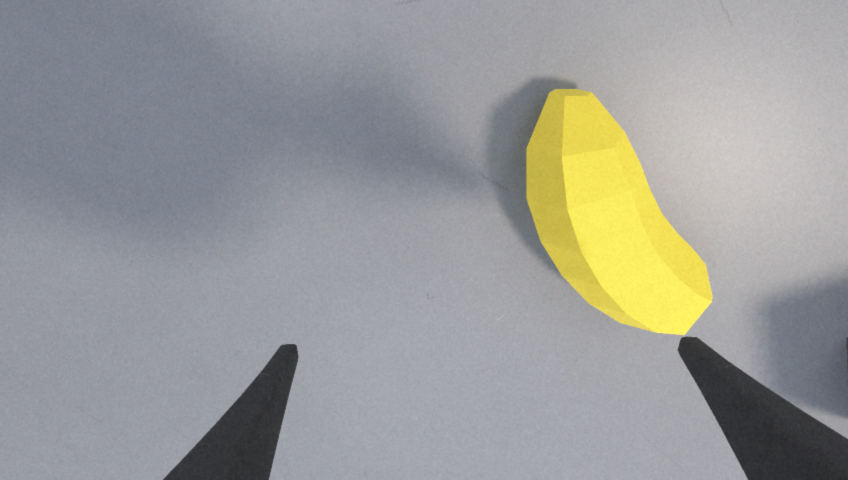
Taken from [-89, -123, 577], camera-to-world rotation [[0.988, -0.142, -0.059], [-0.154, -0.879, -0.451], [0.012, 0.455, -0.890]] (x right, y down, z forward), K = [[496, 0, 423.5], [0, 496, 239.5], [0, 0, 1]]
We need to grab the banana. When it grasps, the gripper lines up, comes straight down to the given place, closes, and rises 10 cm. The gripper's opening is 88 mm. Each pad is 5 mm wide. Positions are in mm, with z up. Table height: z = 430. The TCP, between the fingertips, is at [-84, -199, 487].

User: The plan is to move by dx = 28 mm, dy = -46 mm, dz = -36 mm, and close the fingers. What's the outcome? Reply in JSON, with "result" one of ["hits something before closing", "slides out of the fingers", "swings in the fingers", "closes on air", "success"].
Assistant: {"result": "closes on air"}

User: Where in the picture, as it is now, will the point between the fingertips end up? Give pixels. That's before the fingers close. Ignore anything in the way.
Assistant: [573, 374]

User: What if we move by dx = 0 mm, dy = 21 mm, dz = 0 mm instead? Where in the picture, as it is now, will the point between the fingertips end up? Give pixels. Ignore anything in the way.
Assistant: [479, 269]

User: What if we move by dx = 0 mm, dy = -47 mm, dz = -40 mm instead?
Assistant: [486, 378]

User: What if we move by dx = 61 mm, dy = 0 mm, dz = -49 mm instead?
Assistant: [664, 220]

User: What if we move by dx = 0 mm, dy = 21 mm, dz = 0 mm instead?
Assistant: [479, 272]

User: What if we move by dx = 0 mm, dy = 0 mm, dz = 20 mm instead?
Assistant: [502, 416]

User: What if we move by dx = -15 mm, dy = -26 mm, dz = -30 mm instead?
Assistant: [435, 356]
